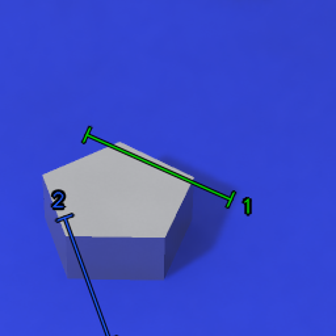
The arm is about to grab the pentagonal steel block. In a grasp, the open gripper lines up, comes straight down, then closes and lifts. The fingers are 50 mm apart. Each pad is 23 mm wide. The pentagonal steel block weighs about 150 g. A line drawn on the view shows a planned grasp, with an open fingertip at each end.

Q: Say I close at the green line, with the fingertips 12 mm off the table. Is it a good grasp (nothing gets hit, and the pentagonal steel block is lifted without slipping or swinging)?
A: Yes
